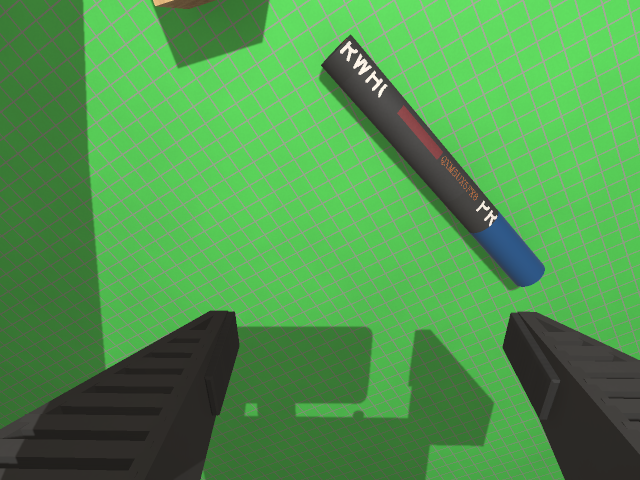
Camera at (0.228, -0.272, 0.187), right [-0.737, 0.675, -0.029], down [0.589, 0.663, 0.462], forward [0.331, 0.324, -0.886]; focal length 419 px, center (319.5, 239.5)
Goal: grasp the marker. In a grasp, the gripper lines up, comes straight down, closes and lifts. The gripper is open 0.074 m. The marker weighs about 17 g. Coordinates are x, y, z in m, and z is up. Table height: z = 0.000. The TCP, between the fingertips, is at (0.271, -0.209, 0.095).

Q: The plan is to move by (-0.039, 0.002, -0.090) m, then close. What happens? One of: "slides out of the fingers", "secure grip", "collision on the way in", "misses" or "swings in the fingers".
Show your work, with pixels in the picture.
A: Open fingertips: (342, 152) and (512, 151)
Their height above the table: 0.005 m
Way in: clear.
The fingers overlap it by 0.011 m from their tips.
Width at the pads: 0.031 m
Once gripped, the pads press on it head-on.
Weight: about 17 g
Center of mass: (443, 175), 0.014 m horizontally from the middle of where it's gripped
The pads can hold that.
Answer: secure grip
